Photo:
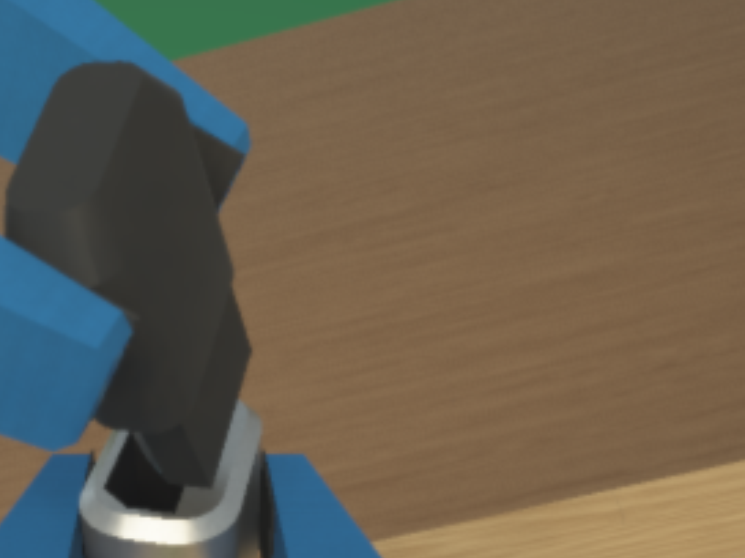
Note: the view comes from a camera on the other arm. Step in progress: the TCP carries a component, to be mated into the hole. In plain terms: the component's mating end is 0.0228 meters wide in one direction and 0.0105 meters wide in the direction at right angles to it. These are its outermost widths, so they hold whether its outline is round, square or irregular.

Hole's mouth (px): (155, 458)
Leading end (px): (197, 414)
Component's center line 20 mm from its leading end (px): (158, 325)
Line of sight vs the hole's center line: 54°
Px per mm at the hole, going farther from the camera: 4.1
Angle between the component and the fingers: 60°
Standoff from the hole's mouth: 7.1 mm
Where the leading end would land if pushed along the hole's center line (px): (198, 455)
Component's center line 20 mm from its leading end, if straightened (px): (194, 283)
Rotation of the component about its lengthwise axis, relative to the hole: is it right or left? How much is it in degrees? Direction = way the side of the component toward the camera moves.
6° left
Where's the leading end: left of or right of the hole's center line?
Right
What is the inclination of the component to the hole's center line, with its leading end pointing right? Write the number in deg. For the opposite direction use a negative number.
+14
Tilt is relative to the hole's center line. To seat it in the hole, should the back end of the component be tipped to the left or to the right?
right
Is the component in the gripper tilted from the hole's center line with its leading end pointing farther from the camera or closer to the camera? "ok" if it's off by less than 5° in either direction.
Farther
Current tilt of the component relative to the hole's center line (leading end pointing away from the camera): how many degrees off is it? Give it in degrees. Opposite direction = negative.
+22
